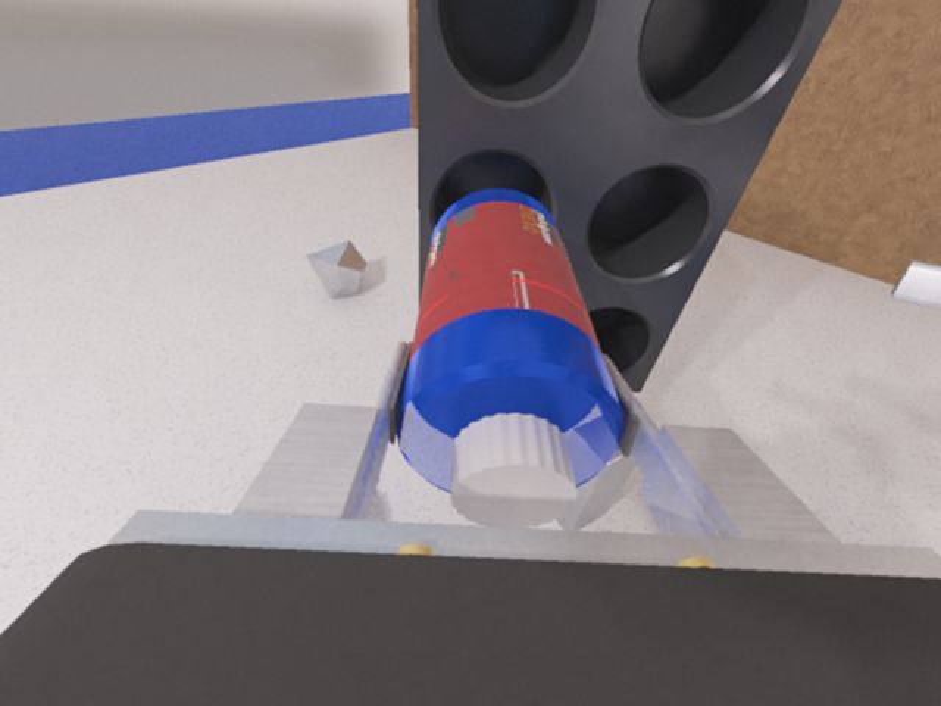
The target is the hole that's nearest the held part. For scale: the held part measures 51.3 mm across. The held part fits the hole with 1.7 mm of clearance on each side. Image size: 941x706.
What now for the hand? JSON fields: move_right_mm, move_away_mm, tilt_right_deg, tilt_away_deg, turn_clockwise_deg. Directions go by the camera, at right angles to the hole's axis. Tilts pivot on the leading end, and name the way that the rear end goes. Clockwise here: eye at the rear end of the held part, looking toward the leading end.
{"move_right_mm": 0.1, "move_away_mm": -0.6, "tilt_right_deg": 0, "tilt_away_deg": 0, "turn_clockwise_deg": 0}
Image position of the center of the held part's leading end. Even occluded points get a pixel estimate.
(495, 251)
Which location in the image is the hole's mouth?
(492, 217)
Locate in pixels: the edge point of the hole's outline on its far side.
(496, 269)
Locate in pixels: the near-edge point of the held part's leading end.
(490, 192)
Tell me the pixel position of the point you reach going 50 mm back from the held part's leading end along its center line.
(500, 327)
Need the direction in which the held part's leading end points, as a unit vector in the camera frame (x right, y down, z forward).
[0.01, -0.66, 0.75]
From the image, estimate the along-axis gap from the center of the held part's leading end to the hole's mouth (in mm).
33 mm
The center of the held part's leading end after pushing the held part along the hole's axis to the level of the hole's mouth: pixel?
(492, 218)
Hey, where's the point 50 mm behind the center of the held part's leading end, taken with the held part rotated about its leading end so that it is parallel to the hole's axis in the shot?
(500, 327)
